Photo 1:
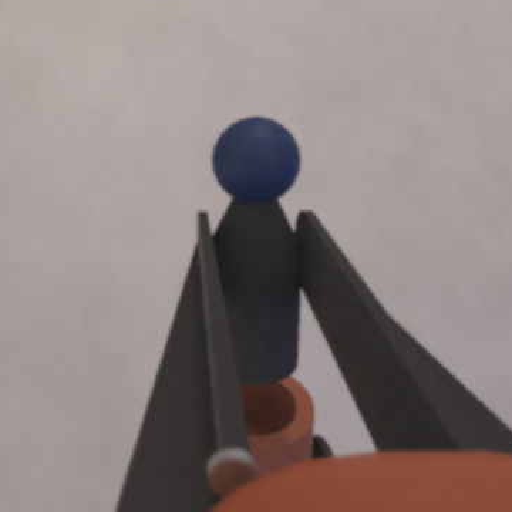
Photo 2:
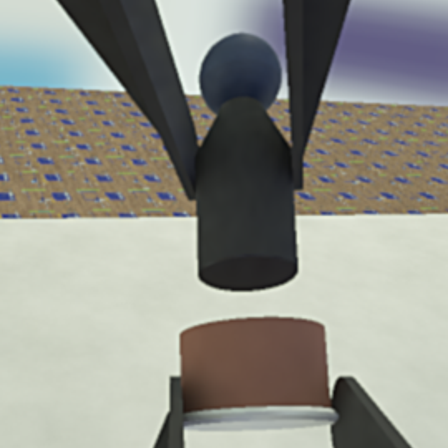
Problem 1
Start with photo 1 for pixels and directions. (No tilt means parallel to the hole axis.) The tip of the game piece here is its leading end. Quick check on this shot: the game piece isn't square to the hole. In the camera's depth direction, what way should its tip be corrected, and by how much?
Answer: Away from the camera, 4.8°
